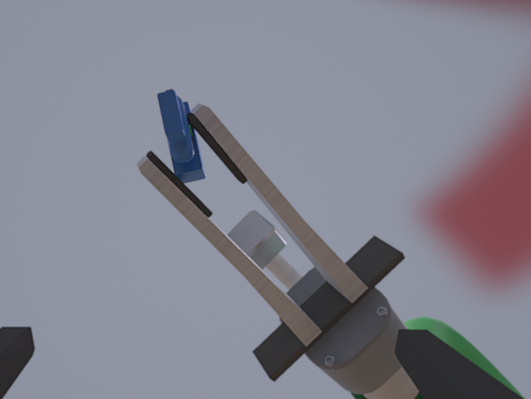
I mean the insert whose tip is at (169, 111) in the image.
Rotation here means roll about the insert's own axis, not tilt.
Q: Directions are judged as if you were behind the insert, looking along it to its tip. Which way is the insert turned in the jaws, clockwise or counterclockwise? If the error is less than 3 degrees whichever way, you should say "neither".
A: counterclockwise
